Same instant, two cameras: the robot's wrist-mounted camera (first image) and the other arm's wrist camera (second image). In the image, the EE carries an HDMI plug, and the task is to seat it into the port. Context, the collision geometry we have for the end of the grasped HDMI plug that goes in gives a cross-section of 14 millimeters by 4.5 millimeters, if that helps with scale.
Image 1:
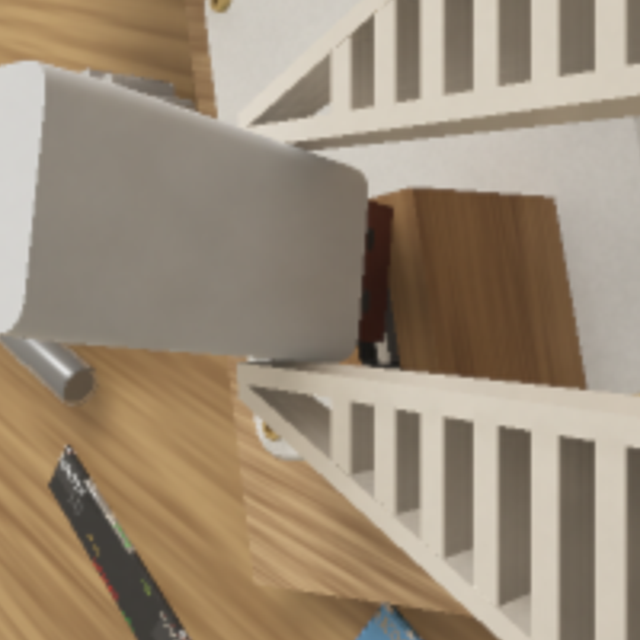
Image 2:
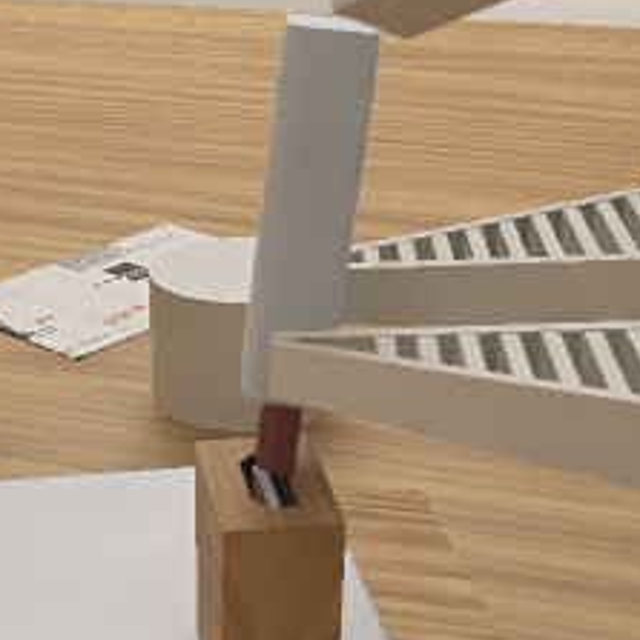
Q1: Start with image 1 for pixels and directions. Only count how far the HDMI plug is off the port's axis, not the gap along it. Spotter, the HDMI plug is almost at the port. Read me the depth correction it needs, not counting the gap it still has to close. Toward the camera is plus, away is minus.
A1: -1.0 mm

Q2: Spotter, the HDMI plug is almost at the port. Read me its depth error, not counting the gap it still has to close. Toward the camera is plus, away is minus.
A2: +1.0 mm

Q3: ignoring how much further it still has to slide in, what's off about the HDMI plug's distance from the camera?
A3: it's too close

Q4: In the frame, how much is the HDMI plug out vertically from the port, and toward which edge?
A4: 3.8 mm, toward the top edge

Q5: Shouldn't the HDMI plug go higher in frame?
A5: No

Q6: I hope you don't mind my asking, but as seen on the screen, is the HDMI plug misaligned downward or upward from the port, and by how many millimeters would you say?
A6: Upward, 3.8 mm

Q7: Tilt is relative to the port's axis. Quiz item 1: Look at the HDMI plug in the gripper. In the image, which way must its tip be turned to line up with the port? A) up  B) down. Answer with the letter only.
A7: A

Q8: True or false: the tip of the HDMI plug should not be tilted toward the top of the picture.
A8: False

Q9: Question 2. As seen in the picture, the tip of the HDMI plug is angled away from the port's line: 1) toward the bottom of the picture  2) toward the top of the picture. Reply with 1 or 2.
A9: 1

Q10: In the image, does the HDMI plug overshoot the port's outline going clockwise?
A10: Yes.

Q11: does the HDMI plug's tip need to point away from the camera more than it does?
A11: no
